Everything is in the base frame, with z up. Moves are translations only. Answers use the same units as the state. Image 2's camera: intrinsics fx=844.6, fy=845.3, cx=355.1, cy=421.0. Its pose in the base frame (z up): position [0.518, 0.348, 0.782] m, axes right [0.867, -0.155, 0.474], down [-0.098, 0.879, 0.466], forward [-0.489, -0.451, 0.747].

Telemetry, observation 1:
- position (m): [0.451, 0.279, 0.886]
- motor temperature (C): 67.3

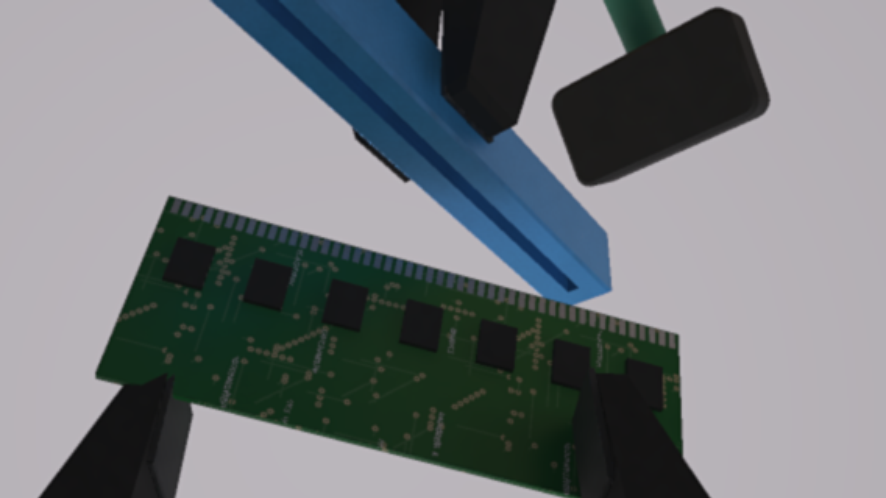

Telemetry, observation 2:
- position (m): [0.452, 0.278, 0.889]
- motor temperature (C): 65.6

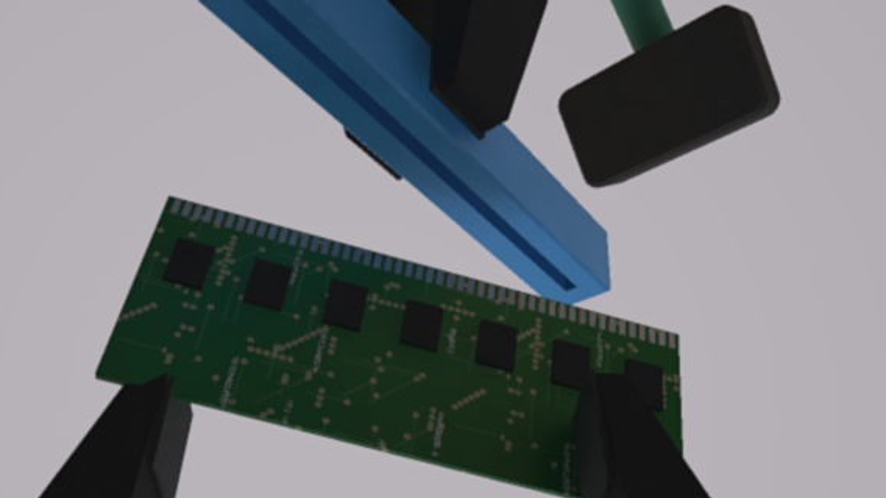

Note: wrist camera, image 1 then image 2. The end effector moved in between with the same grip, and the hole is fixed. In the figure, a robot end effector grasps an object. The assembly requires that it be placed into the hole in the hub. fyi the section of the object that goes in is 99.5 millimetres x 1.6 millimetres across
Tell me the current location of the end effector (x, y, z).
[0.452, 0.278, 0.889]

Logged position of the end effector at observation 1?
[0.451, 0.279, 0.886]
